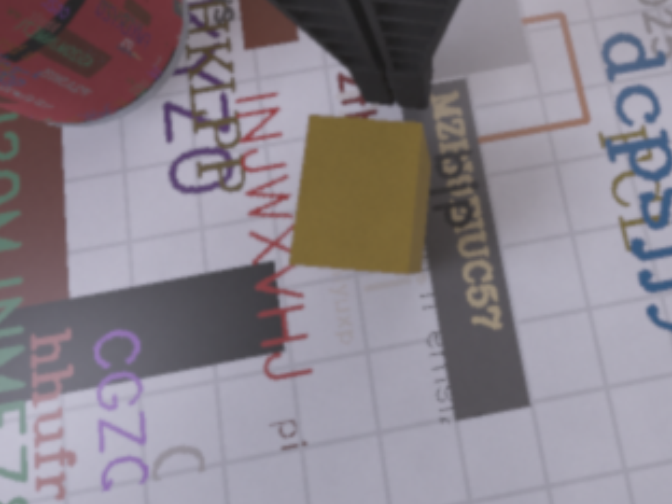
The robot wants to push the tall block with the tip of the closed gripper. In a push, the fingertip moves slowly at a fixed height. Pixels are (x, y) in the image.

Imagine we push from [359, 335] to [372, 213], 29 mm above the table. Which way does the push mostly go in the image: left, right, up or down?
up

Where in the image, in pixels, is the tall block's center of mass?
[373, 205]

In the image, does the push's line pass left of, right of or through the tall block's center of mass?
Through it

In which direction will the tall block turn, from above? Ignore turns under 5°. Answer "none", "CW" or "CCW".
none
